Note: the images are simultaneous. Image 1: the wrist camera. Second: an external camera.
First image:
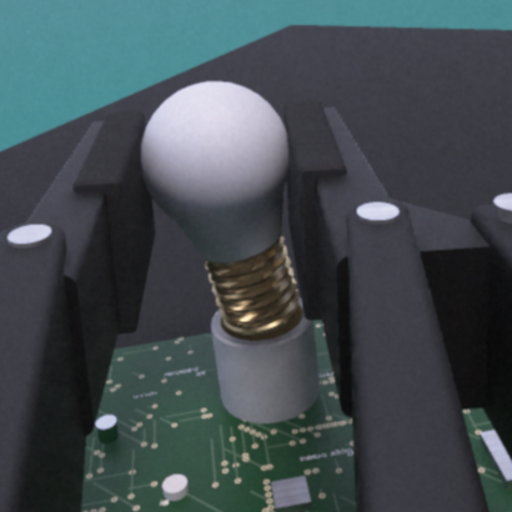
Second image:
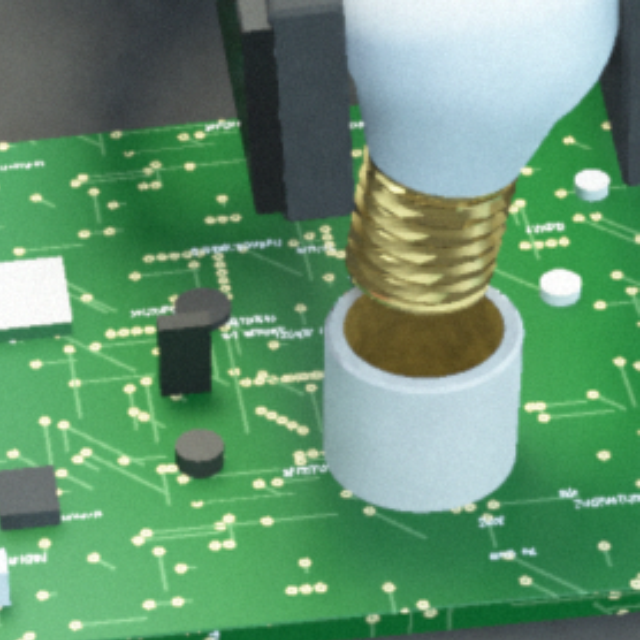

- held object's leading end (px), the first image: [262, 311]
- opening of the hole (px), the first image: [261, 316]
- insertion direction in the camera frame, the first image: [0.11, 0.96, 0.26]
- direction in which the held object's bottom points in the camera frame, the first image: [0.25, 0.93, 0.26]
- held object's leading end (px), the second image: [416, 271]
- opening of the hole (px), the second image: [423, 327]
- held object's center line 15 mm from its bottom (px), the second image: [446, 140]
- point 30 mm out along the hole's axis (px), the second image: [434, 60]
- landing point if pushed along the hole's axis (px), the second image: [415, 299]
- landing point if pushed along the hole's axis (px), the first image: [264, 329]
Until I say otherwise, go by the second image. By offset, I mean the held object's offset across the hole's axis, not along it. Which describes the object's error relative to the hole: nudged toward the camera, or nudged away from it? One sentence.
It's nudged away from the camera.
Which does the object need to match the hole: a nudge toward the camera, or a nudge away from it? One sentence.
It needs a nudge toward the camera.
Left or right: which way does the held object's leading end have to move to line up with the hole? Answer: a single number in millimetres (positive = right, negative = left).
0.8
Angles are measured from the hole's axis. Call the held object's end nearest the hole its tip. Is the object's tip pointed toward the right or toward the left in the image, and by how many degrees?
Toward the left, 8°
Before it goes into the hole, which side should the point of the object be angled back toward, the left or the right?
It should be angled back toward the right.
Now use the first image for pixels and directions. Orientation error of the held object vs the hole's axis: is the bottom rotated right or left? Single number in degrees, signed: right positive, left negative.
8
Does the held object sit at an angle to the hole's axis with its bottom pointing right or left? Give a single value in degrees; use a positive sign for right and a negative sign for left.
8
